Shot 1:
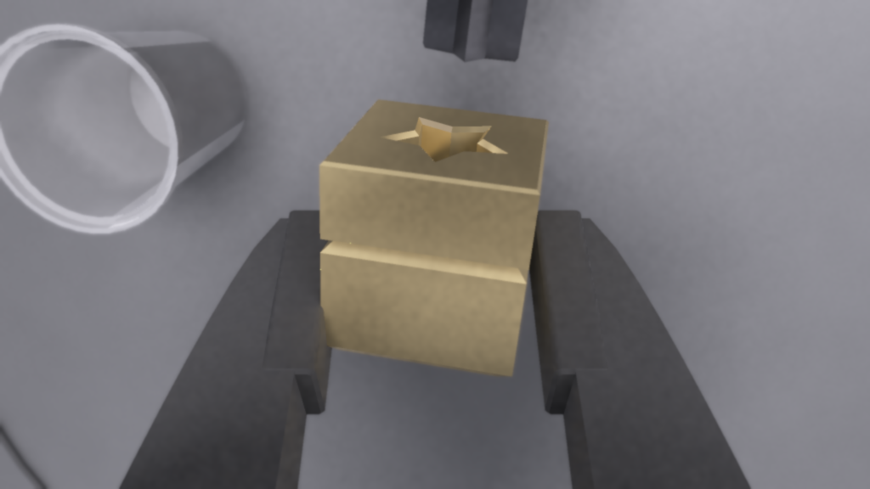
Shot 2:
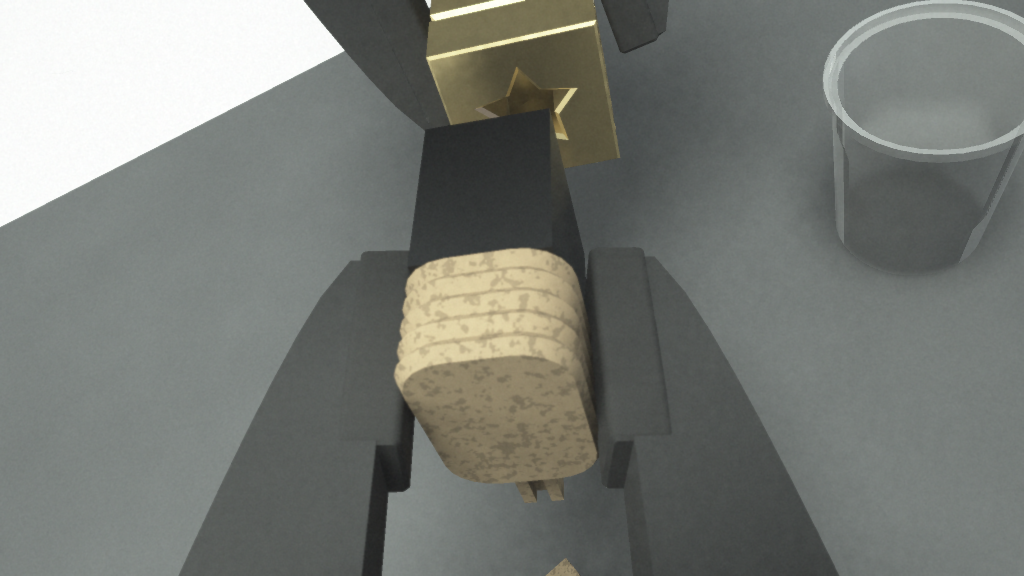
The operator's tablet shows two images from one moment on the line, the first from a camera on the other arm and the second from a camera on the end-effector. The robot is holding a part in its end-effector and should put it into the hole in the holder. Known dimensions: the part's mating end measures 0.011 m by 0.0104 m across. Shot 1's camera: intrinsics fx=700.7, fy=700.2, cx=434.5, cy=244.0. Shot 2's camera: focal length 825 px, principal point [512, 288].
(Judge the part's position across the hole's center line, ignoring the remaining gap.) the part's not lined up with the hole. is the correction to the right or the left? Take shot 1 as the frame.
to the left

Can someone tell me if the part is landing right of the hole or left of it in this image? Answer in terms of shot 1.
It's landing right of it.

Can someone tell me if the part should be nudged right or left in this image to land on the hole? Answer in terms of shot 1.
It should be nudged left.

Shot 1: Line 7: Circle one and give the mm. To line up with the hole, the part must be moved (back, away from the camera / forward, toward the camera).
Back, away from the camera, 2 mm

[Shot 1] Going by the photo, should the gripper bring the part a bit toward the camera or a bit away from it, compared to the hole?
A bit away from the camera, 2 mm.

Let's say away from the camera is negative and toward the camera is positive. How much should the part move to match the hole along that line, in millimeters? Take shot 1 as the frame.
-2 mm

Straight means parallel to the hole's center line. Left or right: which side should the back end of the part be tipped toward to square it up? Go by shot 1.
Left
